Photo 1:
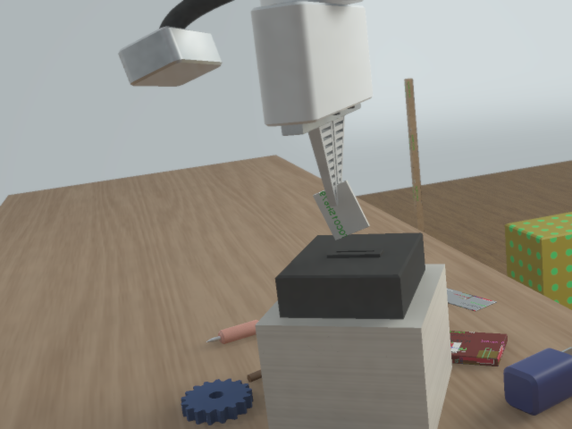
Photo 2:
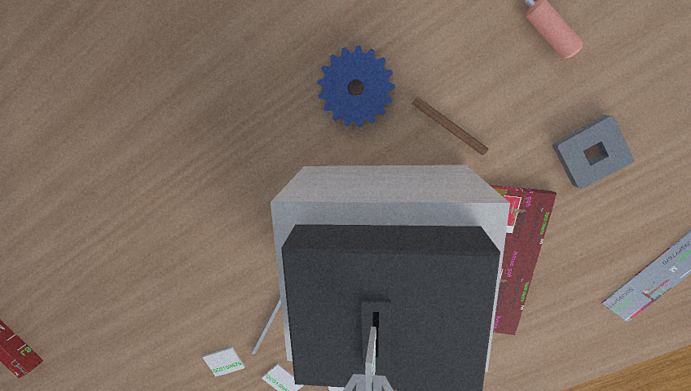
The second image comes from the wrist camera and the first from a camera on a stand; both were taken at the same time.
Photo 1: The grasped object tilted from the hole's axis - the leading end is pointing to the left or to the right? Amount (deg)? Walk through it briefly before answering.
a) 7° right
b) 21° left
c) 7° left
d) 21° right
Leading end at (352, 233)
20 mm back along its center line: (338, 204)
If it were straight, that would be at (349, 202)
The difference has a component of 11.5 px to the left
At about 1.62 px/mm, that's 11.5 / 1.62 = 7.1 mm
Its tail end leans asin(7.1 / 20) = 21° that way, so its leading end points to the right
=> d

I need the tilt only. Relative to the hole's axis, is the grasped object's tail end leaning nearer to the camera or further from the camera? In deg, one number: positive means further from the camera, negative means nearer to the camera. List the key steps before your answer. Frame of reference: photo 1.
If it were straight, the grasped object would be seen about 75° from end-on
It's seen about 79° from end-on
Its tail end leans 79 - 75 = 4° further from the camera, so its leading end points nearer to the camera
=> 4

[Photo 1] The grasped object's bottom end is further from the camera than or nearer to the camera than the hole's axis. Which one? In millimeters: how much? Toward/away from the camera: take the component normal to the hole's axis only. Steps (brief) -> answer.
Photo 1: leading end at (352, 233), hole at (354, 251)
Photo 2: leading end at (372, 356), hole at (375, 335)
Let g be the gap along the axis, d the offset away from photo 1's camera, and s the offset to the right in photo 1
s ≈ -0.4 mm
In photo 1 it looks 11.4 mm out along the axis: 0.96 g + 0.28 d = 11.4
In photo 2 it looks -1.1 mm across the axis (right is positive): 0.97 d + 0.26 s = -1.1
Solving: g = 12.2 mm, d = -1.0 mm
=> nearer, 1.0 mm

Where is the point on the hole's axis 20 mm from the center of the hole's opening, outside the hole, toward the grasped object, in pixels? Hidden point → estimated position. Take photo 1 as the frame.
(351, 220)

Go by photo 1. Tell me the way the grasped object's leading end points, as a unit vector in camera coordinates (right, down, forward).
[0.46, 0.88, 0.12]

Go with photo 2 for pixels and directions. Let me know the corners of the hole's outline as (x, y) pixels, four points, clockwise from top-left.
(372, 311), (378, 312), (378, 357), (372, 357)

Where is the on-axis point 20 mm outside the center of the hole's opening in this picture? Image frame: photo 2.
(375, 373)

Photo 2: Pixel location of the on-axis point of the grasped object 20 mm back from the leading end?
(370, 382)

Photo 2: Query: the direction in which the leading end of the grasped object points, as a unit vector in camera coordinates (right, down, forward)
[0.13, 0.06, 0.99]

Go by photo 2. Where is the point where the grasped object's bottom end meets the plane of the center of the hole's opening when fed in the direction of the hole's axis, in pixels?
(373, 334)

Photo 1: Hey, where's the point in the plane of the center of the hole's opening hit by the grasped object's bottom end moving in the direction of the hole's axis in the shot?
(354, 251)

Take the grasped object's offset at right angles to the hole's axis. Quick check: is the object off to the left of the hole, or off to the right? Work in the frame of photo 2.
It's off to the left.

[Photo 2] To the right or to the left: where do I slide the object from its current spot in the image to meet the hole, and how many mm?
To the right, 1.1 mm

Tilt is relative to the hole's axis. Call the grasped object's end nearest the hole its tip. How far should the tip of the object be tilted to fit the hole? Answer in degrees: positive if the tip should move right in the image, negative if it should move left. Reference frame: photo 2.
-2°

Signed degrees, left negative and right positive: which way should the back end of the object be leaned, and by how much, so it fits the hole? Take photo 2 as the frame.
+2°
